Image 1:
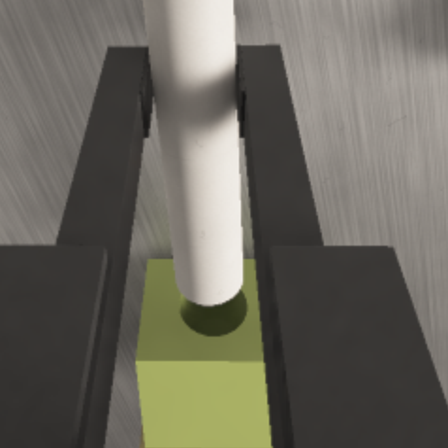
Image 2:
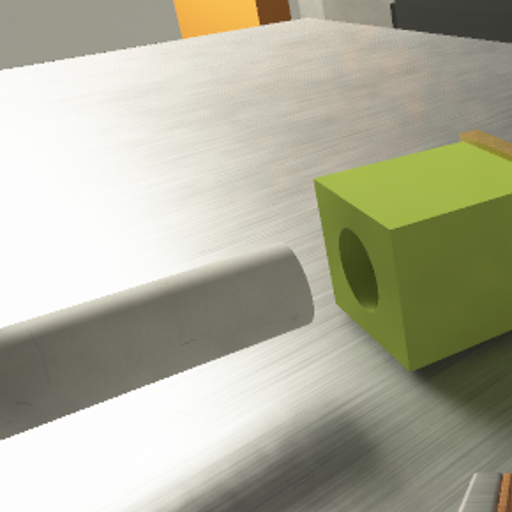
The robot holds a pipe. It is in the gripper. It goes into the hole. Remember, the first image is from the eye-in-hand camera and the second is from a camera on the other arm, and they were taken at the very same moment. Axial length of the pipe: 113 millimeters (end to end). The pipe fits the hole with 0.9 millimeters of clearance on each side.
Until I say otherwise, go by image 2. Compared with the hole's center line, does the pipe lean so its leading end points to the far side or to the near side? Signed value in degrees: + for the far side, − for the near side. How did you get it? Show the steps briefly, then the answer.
If it were straight, the pipe would be seen about 76° from end-on
It's seen about 74° from end-on
Its tail end leans 76 - 74 = 2° to the near side, so its leading end points to the far side
Answer: 2

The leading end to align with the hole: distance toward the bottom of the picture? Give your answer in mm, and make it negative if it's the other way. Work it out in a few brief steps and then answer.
Leading end at (294, 283), hole at (358, 270)
Gap along the axis ≈ 19.2 mm
Pushed straight in, it lands at (358, 262)
Its miss has a component of 6.9 px toward the top of the picture
Scale that way ≈ 3.41 px/mm
Offset = 6.9 / 3.41 = 2.0 mm
Answer: 2.0

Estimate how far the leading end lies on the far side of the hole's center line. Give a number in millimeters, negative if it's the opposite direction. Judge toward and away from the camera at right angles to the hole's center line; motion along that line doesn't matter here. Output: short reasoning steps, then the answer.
Image 2: leading end at (294, 283), hole at (358, 270)
Image 1: leading end at (209, 275), hole at (213, 304)
Let g be the gap along the axis, d the offset away from image 2's camera, and s the offset downward in image 2
s ≈ -2.0 mm
In image 2 it looks 17.4 mm out along the axis: 0.95 g + 0.31 d = 17.4
In image 1 it looks -1.4 mm across the axis (right is positive): 0.89 d - 0.46 s = -1.4
Solving: g = 19.2 mm, d = -2.6 mm
Answer: -2.6

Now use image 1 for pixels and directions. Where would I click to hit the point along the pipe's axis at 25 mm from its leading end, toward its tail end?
(205, 223)

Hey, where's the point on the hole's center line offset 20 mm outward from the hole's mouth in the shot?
(212, 267)

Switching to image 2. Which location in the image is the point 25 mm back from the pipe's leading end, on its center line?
(201, 315)

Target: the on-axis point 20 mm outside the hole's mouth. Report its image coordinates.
(291, 291)

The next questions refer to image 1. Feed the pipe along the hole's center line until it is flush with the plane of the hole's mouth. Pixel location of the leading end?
(209, 311)
